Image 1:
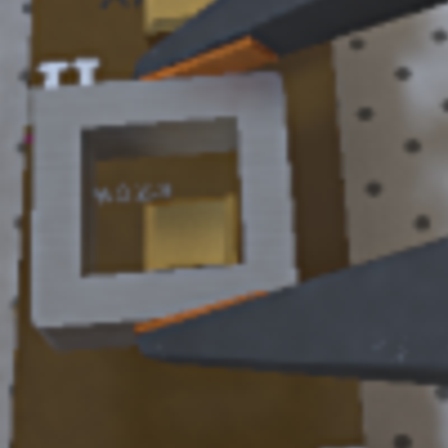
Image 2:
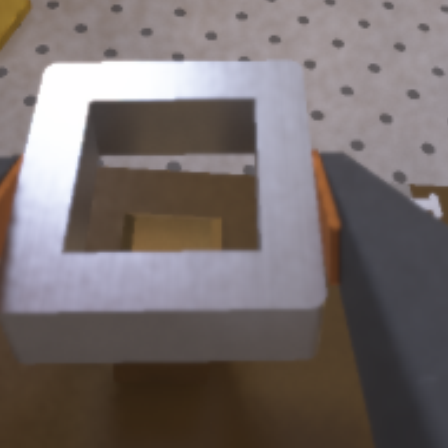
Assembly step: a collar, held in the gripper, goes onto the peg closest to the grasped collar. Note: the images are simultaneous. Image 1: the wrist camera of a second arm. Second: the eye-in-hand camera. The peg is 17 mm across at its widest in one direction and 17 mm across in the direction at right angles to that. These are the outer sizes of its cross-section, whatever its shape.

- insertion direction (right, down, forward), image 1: [0.03, 0.51, 0.86]
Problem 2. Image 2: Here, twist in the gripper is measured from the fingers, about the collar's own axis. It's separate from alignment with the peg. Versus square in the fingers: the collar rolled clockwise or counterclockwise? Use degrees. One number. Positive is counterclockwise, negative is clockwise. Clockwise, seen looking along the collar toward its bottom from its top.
0
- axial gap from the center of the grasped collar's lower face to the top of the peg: 0.0044 m
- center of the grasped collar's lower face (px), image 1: x=172, y=225
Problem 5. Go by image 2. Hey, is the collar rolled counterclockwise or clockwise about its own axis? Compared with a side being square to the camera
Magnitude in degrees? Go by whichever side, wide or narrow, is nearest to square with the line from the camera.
clockwise, 8°
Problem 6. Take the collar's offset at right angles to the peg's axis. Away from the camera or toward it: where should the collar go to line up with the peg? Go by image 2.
Toward it
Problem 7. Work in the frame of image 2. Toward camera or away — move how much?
2.5 mm toward the camera.
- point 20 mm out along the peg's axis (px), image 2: x=179, y=179
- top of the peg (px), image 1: x=188, y=234
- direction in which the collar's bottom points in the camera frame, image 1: [0.01, 0.41, 0.91]
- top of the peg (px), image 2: x=171, y=252
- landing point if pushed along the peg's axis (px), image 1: x=175, y=235
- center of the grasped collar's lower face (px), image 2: x=173, y=224
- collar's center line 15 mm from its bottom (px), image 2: x=167, y=169
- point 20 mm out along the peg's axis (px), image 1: x=173, y=182
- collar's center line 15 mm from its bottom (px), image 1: x=161, y=195
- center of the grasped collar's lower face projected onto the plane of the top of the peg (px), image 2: x=171, y=239
